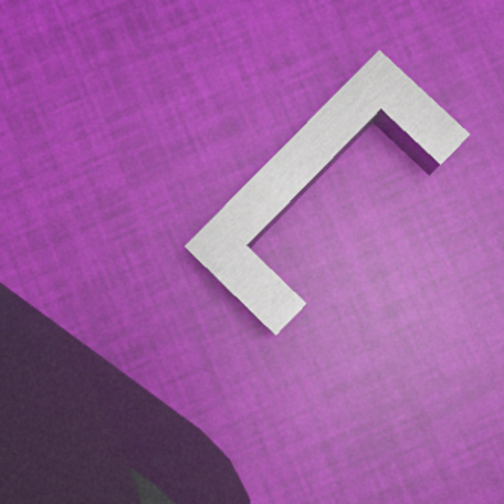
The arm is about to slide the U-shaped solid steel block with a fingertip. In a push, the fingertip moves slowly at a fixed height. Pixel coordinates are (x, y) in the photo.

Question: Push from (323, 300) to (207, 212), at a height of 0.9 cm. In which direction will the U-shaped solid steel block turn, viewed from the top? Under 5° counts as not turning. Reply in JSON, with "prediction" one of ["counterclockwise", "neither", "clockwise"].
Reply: {"prediction": "clockwise"}
